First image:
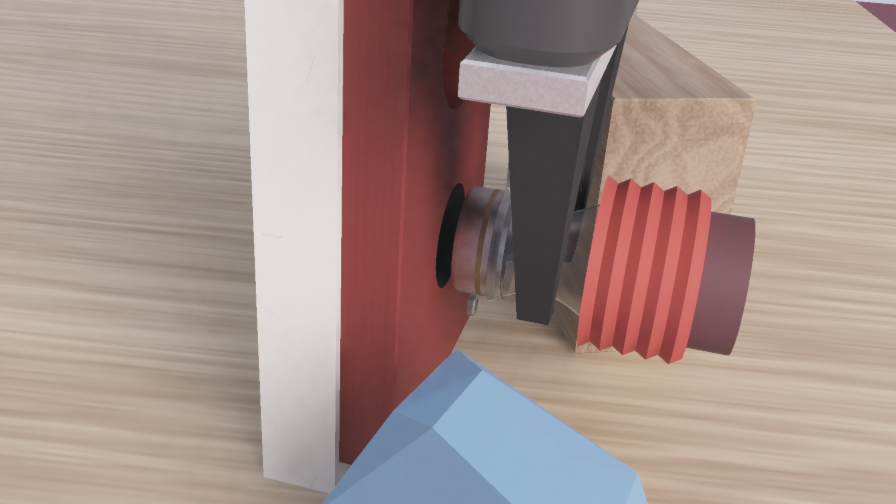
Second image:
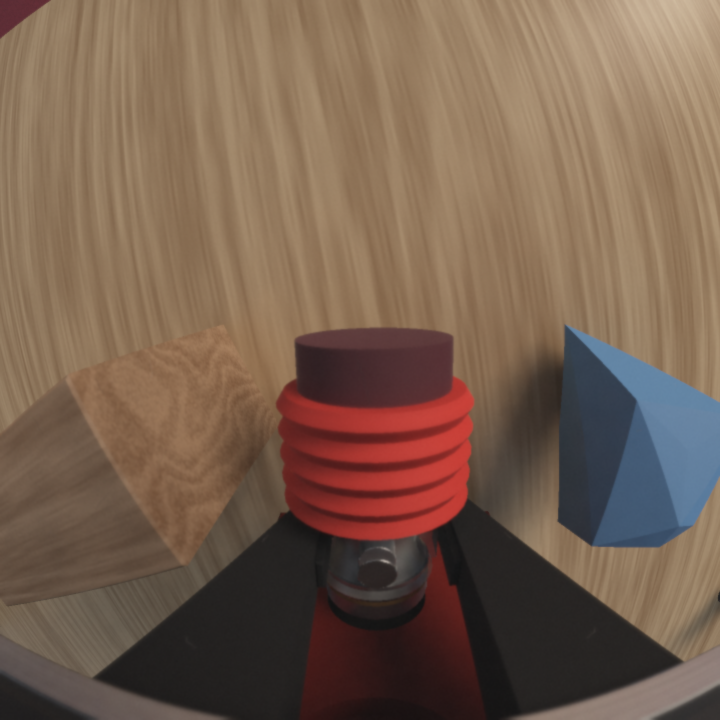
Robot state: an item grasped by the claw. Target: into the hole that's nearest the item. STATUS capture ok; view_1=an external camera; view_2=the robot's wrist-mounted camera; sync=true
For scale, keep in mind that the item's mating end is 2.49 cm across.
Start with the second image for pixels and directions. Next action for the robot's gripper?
It's lined up and straight, so guide it straight in.
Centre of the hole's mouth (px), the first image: [450, 235]
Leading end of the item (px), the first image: [464, 237]
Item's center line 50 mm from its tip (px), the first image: [681, 276]
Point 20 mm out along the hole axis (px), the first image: [534, 251]
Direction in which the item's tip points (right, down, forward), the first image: [-0.96, -0.18, 0.20]
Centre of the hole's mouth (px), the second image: [376, 595]
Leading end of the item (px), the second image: [376, 586]
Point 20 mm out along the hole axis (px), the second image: [377, 535]
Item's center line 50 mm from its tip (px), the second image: [375, 399]
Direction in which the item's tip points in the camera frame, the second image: [0.02, 0.98, 0.19]
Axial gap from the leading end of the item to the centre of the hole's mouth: 3 mm
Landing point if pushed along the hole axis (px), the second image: [376, 595]
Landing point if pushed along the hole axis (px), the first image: [451, 235]
